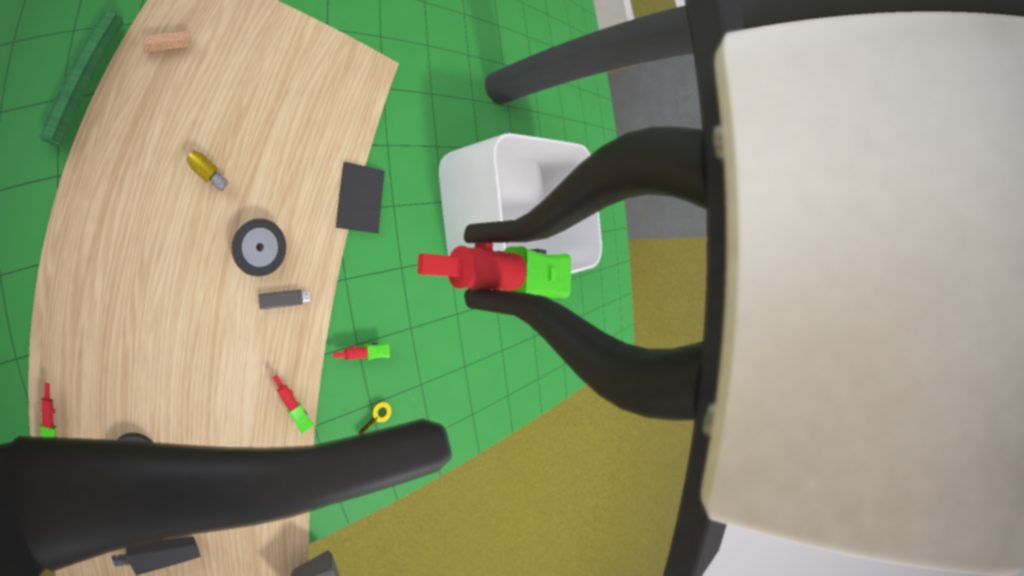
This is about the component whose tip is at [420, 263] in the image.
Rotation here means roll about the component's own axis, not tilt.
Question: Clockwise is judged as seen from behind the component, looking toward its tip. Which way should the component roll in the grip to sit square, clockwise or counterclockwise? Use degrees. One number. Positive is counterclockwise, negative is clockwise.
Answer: +2
